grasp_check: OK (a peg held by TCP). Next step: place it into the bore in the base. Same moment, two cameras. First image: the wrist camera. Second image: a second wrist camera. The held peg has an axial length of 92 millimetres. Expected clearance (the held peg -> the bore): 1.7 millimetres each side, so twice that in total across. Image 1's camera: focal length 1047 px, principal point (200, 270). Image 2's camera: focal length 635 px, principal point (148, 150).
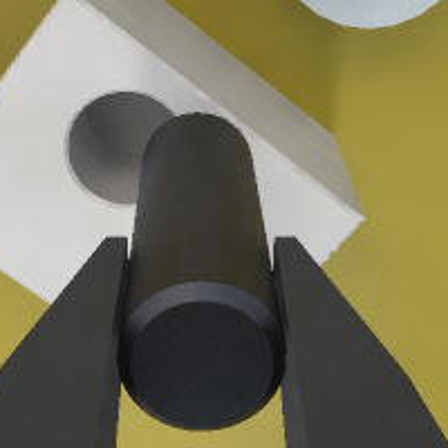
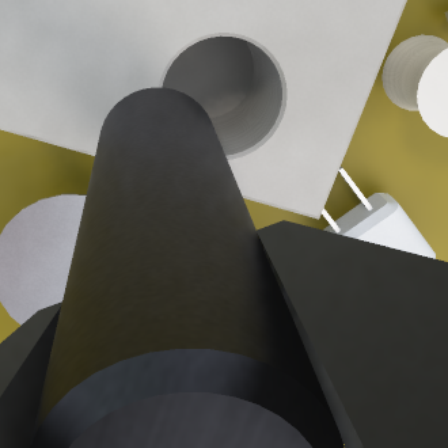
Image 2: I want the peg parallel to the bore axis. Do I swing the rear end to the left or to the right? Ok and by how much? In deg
0°
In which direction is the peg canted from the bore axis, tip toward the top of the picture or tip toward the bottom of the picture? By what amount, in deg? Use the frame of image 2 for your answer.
1° up
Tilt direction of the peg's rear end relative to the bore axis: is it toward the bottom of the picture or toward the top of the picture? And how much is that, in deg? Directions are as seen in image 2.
1° down
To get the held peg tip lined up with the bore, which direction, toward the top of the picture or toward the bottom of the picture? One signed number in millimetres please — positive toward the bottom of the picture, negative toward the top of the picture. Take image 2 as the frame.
-6.9
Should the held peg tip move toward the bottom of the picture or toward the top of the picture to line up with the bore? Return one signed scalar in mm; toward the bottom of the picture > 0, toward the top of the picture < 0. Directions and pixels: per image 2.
-6.9
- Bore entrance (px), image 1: (126, 150)
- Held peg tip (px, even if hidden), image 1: (197, 163)
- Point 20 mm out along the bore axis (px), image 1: (120, 180)
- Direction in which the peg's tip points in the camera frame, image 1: [-0.01, -0.40, 0.92]
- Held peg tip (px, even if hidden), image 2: (157, 141)
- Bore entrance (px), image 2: (222, 98)
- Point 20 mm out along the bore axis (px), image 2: (235, 119)
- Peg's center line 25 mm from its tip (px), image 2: (160, 183)
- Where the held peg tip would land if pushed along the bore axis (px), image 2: (156, 128)
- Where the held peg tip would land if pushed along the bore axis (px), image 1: (197, 147)
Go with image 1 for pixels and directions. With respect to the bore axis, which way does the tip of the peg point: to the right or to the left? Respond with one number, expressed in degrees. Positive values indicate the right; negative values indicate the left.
0
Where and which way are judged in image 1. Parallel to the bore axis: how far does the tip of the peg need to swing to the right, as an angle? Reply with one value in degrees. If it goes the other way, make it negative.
0
